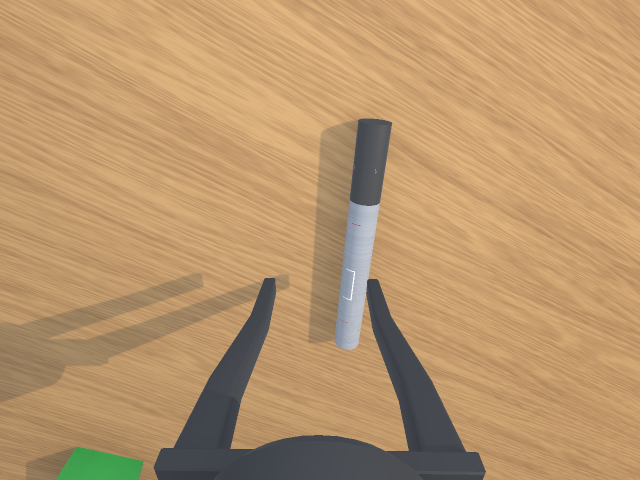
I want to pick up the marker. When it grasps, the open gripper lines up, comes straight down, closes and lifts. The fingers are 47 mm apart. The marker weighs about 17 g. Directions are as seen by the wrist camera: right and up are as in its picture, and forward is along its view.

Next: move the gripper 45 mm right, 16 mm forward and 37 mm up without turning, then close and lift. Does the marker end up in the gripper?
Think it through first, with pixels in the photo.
Open fingertips: (358, 216) and (442, 217)
Their height above the table: 2 mm
Way in: a finger hits the marker at (360, 233).
Answer: No.
